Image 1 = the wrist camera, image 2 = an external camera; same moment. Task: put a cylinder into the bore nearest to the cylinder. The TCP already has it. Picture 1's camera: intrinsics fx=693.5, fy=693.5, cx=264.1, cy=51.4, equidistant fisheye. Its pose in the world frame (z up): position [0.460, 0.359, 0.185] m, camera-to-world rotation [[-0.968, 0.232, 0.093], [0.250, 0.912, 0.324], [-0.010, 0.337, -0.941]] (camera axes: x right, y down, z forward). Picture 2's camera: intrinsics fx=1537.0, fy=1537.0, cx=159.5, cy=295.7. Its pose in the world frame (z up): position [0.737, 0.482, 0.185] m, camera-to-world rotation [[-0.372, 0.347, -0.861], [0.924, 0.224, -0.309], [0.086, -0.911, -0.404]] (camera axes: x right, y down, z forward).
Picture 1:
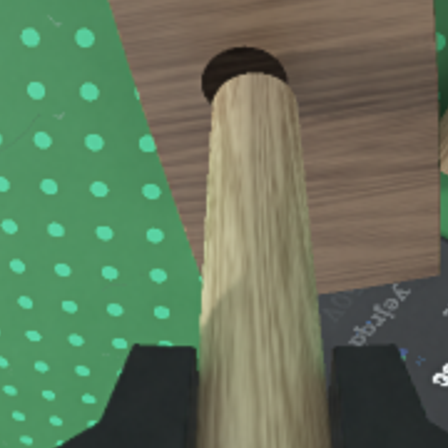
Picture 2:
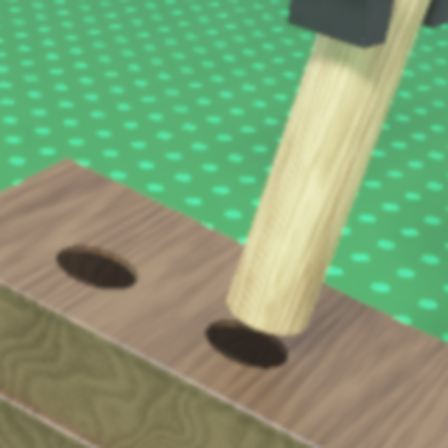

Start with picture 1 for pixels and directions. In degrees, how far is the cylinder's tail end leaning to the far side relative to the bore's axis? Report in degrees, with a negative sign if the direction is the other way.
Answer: 0
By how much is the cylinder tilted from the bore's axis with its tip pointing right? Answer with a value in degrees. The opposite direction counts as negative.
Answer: 0
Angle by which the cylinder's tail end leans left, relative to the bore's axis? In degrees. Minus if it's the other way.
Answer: 0
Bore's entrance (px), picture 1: (244, 83)
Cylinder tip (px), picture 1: (254, 108)
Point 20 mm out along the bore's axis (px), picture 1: (244, 147)
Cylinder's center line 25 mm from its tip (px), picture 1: (257, 200)
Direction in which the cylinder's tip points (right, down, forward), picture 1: [-0.03, -0.52, 0.85]
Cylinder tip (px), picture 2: (267, 311)
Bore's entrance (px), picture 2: (247, 343)
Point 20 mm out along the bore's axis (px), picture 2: (278, 255)
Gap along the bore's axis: 7 mm
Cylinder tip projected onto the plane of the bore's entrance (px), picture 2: (255, 342)
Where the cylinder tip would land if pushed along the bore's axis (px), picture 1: (254, 86)
